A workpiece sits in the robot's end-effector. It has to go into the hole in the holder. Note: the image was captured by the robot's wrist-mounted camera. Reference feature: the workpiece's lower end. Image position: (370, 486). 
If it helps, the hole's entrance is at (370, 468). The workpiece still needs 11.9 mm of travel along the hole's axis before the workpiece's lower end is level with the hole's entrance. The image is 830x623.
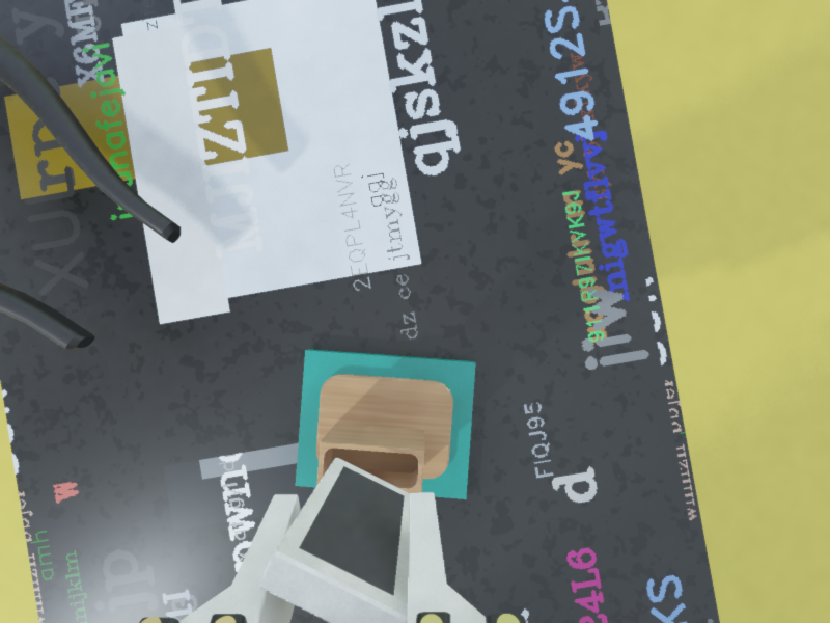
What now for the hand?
Turn the workpiece 22° counterclockwise, as seen from its tail end. Shift the workpiece 2 mm left and 2 mm toward the camera. Then guide it straight in.
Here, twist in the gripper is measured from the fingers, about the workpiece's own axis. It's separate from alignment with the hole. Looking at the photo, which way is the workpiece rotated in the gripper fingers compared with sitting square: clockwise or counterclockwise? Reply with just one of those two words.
clockwise
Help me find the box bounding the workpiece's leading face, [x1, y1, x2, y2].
[327, 458, 413, 514]
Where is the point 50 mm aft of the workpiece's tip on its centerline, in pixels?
(345, 563)
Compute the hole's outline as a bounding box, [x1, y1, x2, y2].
[322, 447, 419, 489]
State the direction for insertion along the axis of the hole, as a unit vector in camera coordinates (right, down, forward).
[0.02, 0.01, 1.00]
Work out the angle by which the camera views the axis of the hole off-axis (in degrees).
19°
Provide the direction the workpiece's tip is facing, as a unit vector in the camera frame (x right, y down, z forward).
[0.02, 0.01, 1.00]
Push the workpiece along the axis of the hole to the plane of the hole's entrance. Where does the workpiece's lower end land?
(374, 475)
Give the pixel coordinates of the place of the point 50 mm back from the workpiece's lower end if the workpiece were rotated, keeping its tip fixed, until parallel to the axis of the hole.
(345, 563)
